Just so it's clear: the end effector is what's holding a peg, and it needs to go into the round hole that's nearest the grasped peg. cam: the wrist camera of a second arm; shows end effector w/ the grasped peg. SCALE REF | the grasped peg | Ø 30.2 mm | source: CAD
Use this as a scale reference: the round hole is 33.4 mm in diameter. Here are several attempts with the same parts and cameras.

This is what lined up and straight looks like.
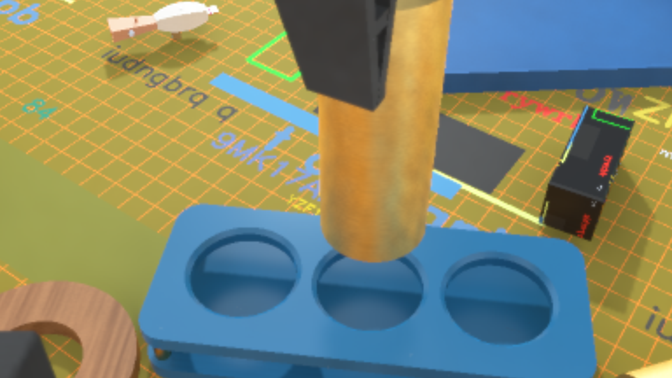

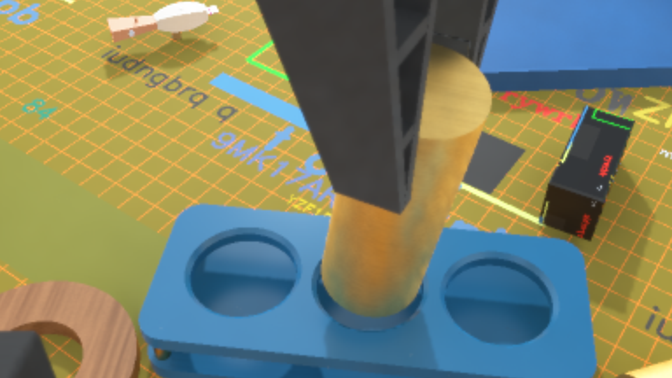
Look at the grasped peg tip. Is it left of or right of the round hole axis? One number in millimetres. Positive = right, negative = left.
0.1
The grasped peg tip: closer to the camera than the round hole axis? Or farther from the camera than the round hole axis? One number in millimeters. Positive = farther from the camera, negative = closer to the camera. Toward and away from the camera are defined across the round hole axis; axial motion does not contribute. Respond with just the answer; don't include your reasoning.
-2.9
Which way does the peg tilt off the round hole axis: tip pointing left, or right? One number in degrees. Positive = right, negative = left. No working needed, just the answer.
-7
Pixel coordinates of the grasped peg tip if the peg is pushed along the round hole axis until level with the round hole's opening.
(370, 290)
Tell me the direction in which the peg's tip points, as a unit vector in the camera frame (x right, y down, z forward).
[-0.15, 0.62, 0.77]

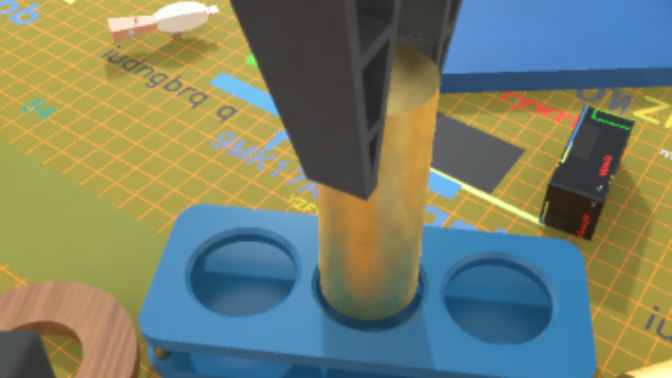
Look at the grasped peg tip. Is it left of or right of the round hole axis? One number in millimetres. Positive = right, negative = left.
-0.5
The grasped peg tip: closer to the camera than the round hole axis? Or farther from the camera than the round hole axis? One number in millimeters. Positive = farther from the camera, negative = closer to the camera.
1.1
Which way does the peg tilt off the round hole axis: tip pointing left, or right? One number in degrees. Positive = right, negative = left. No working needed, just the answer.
0
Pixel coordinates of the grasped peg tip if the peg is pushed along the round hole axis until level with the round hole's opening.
(368, 280)
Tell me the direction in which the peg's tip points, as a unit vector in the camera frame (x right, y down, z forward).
[-0.03, 0.72, 0.70]

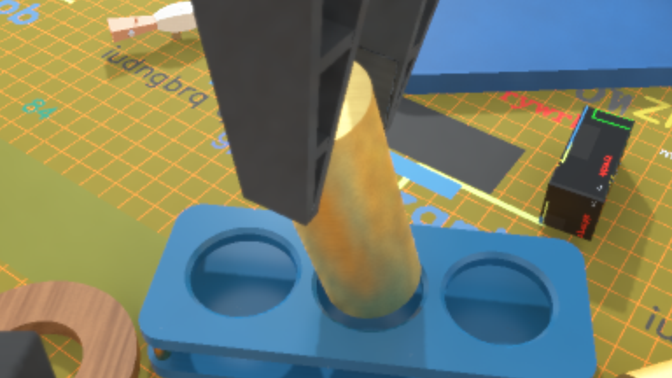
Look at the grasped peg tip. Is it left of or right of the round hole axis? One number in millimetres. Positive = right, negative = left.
0.4
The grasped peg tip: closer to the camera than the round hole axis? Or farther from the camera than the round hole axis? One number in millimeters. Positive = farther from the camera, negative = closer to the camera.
0.4
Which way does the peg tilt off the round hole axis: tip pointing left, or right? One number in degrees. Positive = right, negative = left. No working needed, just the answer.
12
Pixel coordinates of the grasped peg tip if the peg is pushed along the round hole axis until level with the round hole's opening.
(371, 282)
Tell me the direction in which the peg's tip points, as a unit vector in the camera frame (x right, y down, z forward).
[0.19, 0.61, 0.77]

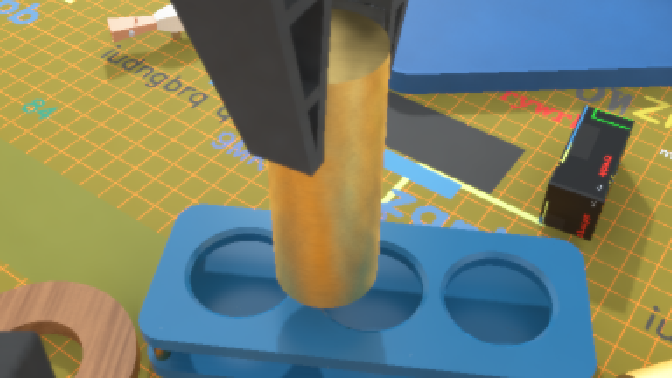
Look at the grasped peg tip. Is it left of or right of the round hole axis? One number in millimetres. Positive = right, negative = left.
-13.3
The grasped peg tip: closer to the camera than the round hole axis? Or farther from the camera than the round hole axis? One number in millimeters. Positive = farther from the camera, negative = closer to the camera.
-3.4
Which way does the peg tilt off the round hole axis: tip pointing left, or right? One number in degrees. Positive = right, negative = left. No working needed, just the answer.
0
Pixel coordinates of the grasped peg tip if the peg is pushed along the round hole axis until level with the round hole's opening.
(327, 291)
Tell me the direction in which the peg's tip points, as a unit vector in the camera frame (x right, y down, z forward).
[-0.03, 0.72, 0.69]

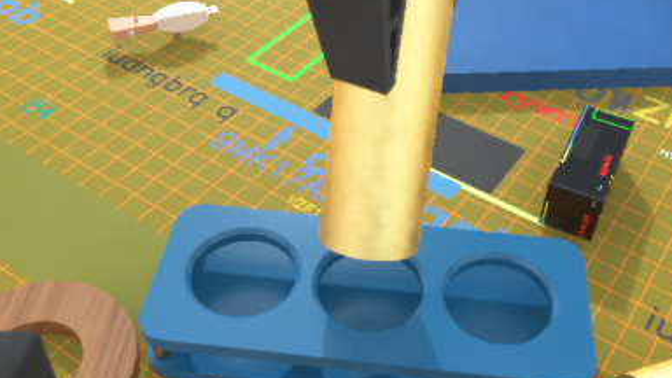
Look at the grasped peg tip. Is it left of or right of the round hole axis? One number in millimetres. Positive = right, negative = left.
-1.1
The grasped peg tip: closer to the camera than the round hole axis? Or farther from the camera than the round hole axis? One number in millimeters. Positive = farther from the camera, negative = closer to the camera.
2.8
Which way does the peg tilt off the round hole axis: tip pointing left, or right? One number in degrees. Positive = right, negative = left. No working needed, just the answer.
-4
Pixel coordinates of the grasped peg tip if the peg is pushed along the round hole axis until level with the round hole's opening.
(367, 276)
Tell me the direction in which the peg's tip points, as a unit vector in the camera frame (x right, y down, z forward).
[-0.12, 0.96, 0.25]

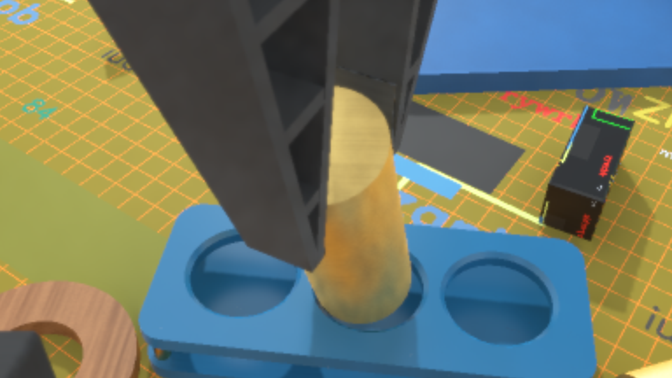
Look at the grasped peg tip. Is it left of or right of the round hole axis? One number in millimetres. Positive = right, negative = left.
-2.6
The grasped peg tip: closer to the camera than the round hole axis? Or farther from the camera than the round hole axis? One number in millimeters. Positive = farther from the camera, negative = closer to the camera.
-1.4
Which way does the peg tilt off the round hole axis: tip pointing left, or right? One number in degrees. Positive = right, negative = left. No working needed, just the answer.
7
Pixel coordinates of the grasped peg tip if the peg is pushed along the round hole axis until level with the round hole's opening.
(361, 286)
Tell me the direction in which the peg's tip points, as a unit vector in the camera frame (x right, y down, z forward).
[0.11, 0.48, 0.87]

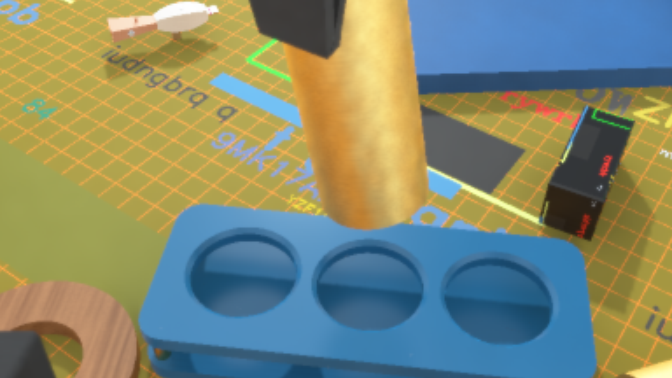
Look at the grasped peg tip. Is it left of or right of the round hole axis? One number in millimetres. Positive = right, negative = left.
-0.1
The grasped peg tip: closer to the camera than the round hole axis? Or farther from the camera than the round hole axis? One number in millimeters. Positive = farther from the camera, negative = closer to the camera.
0.1
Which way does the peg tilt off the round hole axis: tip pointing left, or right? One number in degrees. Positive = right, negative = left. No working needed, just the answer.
10
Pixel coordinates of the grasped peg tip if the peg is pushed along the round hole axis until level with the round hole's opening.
(369, 283)
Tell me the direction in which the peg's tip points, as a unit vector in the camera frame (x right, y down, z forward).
[0.14, 0.76, 0.64]
